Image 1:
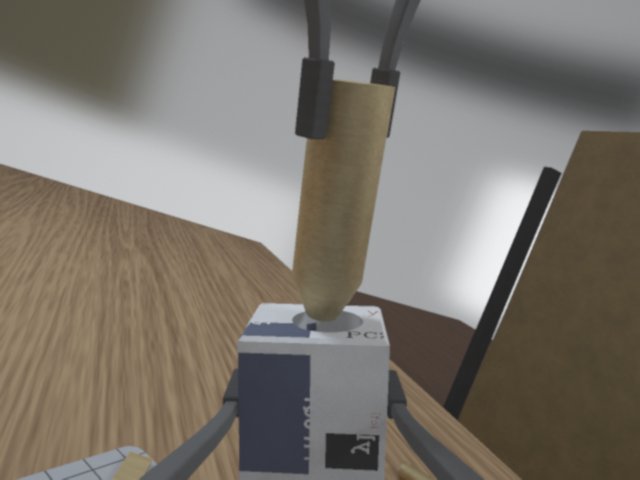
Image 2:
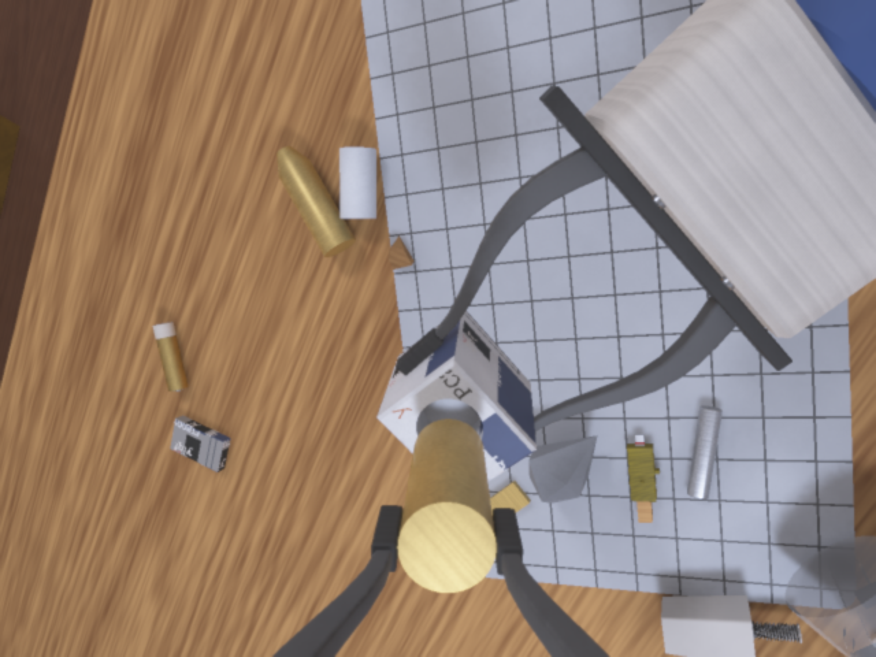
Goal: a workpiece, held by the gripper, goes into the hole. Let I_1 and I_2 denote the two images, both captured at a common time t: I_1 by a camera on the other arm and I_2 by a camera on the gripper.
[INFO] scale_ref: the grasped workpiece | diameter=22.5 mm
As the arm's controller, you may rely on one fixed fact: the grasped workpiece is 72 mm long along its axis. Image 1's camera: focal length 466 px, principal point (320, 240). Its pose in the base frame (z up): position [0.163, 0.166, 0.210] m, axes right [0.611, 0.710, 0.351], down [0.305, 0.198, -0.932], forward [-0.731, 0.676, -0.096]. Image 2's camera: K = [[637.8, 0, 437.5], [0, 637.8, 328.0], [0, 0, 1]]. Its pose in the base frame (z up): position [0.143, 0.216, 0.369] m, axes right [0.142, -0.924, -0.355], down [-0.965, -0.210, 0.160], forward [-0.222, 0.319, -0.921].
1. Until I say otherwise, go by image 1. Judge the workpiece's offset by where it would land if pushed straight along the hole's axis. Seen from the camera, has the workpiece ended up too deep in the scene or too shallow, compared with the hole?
Too deep

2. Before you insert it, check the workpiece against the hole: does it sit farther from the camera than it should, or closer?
Farther

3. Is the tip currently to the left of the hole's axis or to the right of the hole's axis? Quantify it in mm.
2 mm left

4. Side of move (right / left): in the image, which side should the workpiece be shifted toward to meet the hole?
Right

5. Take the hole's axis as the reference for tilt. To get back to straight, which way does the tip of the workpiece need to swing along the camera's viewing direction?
Toward the camera

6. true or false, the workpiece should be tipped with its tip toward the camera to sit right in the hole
true
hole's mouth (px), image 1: (327, 320)
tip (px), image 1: (322, 313)
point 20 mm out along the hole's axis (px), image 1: (328, 259)
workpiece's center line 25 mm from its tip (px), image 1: (331, 241)
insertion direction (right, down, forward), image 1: [-0.02, 0.99, 0.16]
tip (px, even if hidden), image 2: (449, 437)
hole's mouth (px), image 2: (449, 428)
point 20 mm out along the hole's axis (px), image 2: (444, 462)
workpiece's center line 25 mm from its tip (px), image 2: (448, 466)
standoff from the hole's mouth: 2 mm
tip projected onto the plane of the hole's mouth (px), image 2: (449, 435)
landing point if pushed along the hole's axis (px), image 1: (321, 318)

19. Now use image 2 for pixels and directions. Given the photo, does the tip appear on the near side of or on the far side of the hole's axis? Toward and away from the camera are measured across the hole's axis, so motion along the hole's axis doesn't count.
far side

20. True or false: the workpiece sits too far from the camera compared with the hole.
True
